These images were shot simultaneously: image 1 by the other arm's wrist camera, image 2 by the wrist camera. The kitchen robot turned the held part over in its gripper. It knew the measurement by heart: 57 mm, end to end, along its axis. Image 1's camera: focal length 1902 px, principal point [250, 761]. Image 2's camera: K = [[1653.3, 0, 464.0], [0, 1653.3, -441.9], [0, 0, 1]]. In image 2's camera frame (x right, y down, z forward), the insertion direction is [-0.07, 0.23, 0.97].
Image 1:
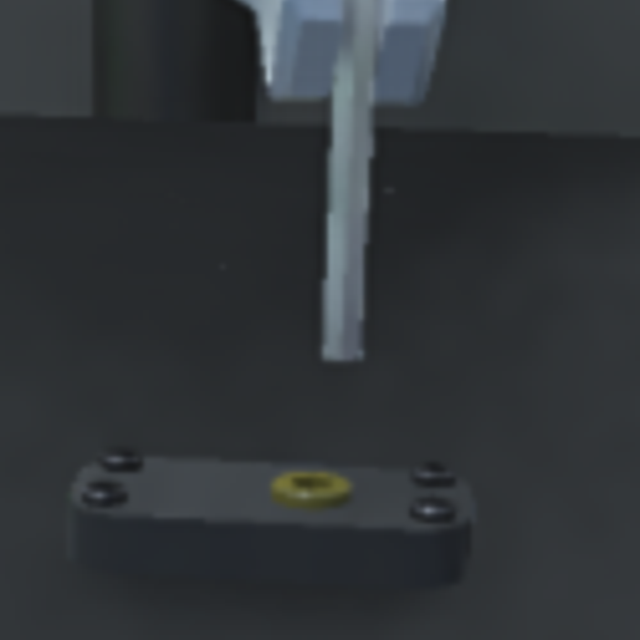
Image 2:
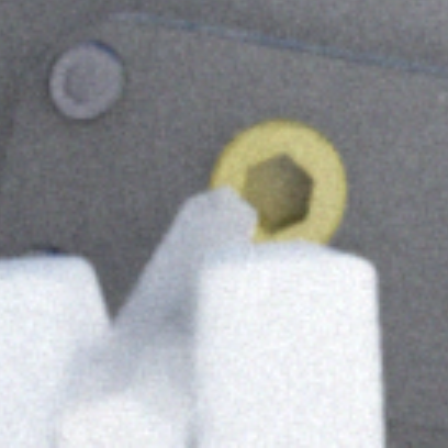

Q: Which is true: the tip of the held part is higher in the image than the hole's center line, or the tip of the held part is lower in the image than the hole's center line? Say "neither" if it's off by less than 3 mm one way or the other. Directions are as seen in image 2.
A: neither
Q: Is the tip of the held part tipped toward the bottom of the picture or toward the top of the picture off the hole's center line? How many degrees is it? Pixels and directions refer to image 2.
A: 0 deg
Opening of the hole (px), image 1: [311, 482]
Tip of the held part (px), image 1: [341, 358]
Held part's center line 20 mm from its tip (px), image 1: [348, 208]
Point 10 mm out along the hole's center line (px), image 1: [314, 413]
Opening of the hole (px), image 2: [277, 193]
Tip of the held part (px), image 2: [218, 226]
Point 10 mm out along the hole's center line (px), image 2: [272, 213]
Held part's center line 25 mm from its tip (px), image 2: [185, 300]
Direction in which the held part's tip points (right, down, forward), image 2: [-0.07, 0.23, 0.97]
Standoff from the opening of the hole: 18 mm
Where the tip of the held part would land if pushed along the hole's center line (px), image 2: [234, 189]
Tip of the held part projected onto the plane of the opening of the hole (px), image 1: [336, 483]
